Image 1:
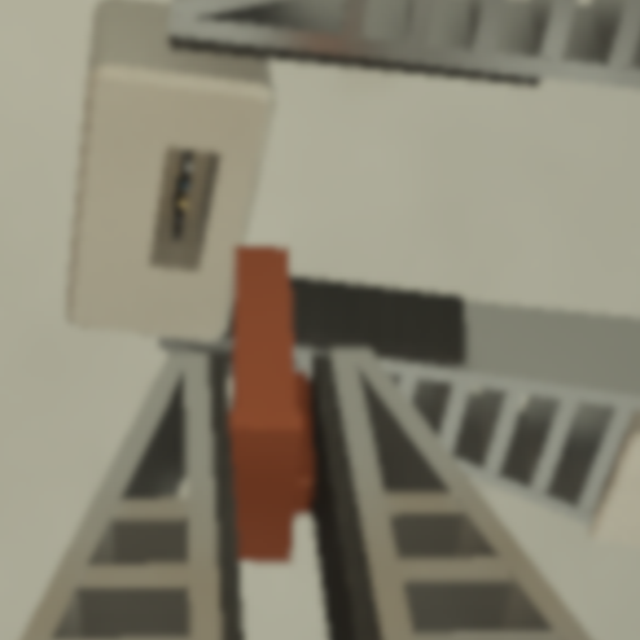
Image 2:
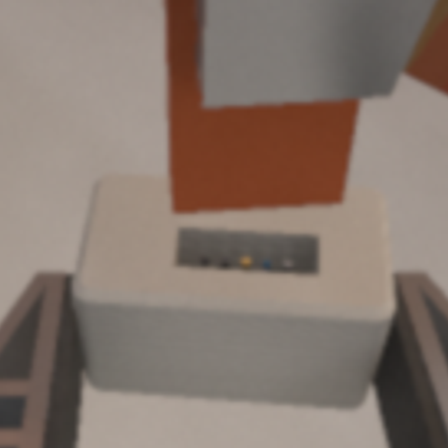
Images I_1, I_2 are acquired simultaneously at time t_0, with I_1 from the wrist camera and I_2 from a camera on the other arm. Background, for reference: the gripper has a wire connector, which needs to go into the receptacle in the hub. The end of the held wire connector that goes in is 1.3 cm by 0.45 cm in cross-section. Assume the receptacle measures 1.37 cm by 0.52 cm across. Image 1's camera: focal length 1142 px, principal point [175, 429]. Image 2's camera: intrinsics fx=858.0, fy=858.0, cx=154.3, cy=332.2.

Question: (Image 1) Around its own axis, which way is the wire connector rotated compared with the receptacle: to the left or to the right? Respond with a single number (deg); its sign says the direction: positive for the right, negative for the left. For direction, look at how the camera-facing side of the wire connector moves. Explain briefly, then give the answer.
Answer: Across its tip, its midline runs from [234, 305] to [284, 305]
Matched to the receptacle, that would run from [234, 301] to [284, 308]
So it's rolled about 9° to the left
So: -9
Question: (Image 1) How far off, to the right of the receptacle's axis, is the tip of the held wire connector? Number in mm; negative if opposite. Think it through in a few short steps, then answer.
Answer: Tip at [259, 305], receptacle at [183, 212]
Gap along the axis ≈ 13.8 mm
Pushed straight in, it lands at [250, 220]
Its miss has a component of 66.3 px to the right
Scale that way ≈ 10.24 px/mm
Offset = 66.3 / 10.24 = 6.5 mm
So: 6.5
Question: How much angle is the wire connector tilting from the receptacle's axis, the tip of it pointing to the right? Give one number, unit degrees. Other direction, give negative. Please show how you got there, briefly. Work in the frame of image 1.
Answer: Tip at [259, 305]
20 mm back along its center line: [262, 464]
If it were straight, that would be at [275, 463]
The difference has a component of 13.7 px to the left
At about 13.09 px/mm, that's 13.7 / 13.09 = 1.0 mm
Its rear end leans asin(1.0 / 20) = 3° that way, so its tip points to the right
So: 3
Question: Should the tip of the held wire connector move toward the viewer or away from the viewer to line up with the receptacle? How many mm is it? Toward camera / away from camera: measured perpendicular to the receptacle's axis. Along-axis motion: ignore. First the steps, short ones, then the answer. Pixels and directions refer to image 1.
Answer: Image 1: tip at [259, 305], receptacle at [183, 212]
Image 2: tip at [253, 192], receptacle at [247, 250]
Let g be the gap along the axis, d the offset away from image 1's camera, and s the offset to the right in image 1
s ≈ 6.5 mm
In image 1 it looks 8.3 mm out along the axis: 0.54 g + 0.84 d - 0.05 s = 8.3
In image 2 it looks 4.5 mm out along the axis: 0.68 g - 0.18 d - 0.71 s = 4.5
Solving: g = 13.8 mm, d = 1.4 mm
So: toward, 1.4 mm
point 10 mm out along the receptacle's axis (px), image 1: [185, 272]
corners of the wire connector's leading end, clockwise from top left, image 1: [235, 244], [288, 244], [281, 361], [233, 360]
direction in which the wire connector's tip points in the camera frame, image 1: [0.04, -0.69, 0.72]
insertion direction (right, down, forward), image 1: [-0.01, -0.68, 0.73]
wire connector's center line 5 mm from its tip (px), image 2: [257, 140]
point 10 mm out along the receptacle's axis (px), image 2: [254, 171]
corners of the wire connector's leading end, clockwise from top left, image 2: [168, 179], [331, 169], [342, 207], [172, 217]
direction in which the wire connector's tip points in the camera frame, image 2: [0.04, 0.65, 0.76]
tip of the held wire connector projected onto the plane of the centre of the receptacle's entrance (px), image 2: [243, 304]
